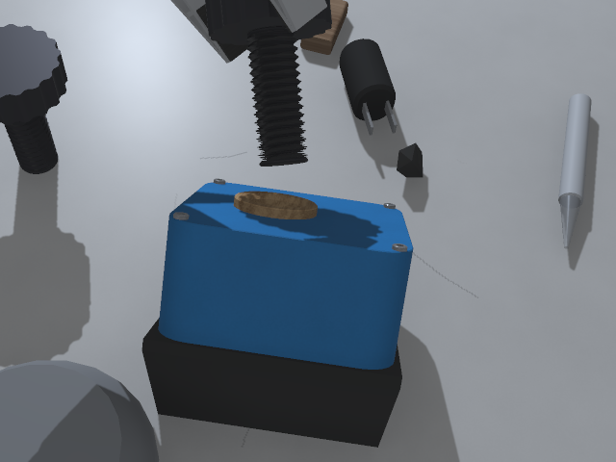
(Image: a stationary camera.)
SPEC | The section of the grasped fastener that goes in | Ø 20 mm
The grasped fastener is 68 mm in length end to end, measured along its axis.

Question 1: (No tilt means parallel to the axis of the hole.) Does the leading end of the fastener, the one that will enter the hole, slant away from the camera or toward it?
toward
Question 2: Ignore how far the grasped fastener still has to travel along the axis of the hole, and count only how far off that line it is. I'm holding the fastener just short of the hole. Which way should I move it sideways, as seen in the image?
Left.
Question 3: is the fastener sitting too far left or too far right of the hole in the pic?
too far right
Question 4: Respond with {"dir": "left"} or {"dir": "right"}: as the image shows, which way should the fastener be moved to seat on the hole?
{"dir": "left"}
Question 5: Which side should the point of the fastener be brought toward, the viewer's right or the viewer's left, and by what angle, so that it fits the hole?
The viewer's left, 13°
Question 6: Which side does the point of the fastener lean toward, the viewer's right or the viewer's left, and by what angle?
The viewer's right, 13°
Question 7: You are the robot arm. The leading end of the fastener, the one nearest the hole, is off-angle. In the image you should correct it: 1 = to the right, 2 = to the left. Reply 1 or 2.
2
